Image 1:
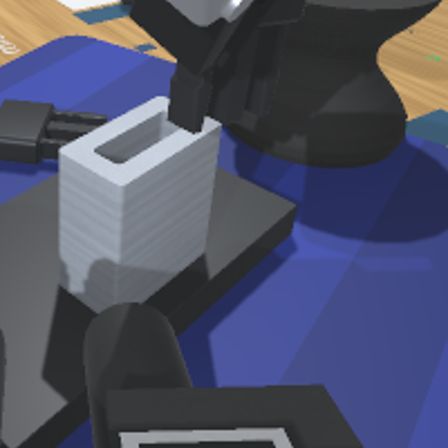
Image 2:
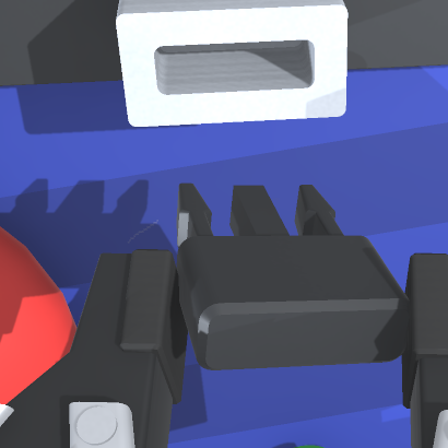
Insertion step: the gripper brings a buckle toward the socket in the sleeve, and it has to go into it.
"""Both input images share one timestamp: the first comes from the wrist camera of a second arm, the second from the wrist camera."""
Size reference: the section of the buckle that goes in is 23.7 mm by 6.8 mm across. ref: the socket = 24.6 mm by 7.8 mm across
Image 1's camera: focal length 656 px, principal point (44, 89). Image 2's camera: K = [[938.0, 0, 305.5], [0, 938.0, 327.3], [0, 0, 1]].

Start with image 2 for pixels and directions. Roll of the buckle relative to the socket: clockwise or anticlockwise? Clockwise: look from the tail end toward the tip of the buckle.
Clockwise
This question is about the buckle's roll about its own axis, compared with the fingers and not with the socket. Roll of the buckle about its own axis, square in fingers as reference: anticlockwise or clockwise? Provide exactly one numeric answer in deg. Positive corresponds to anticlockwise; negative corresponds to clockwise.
-8
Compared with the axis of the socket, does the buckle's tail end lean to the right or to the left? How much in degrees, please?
9° right
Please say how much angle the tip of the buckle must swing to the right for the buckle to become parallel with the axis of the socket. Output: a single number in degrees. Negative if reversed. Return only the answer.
9
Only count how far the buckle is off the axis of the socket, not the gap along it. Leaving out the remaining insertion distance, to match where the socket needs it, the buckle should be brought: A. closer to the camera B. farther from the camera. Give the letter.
A
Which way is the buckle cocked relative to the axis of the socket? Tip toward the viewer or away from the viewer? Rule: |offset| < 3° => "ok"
ok
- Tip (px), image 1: (218, 117)
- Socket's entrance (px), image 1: (143, 135)
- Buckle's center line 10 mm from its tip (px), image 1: (228, 68)
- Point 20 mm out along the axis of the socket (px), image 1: (149, 51)
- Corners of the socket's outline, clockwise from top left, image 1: (90, 150), (164, 109), (192, 122), (119, 165)
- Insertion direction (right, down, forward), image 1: [0.01, 0.88, 0.47]
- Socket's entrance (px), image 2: (235, 67)
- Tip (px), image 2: (245, 204)
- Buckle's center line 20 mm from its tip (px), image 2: (275, 267)
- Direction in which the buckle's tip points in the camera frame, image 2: [-0.26, -0.55, 0.80]
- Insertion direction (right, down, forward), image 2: [-0.11, -0.59, 0.80]
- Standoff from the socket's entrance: 11.9 mm
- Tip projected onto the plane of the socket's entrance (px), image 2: (241, 169)
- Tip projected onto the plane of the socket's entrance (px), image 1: (212, 169)
